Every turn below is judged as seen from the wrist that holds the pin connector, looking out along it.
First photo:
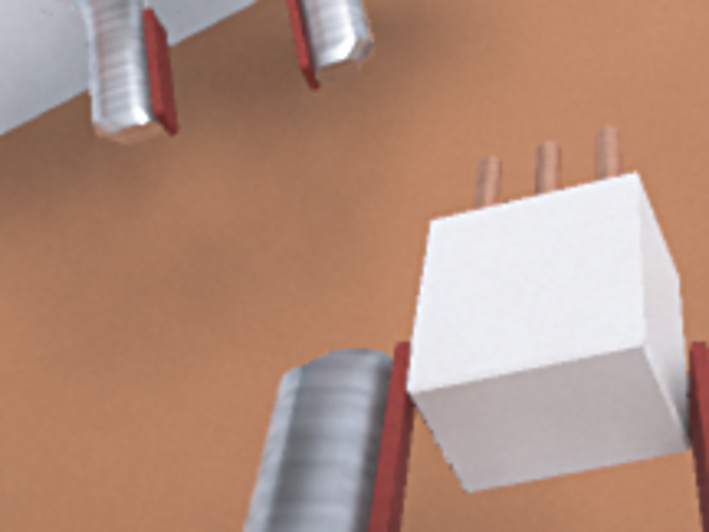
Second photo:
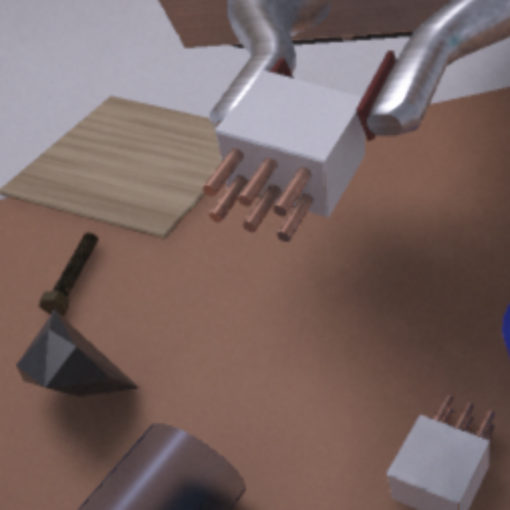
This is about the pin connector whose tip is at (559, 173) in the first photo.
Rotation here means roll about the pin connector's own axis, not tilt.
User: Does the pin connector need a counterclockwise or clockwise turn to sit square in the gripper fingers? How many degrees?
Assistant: clockwise, 19°
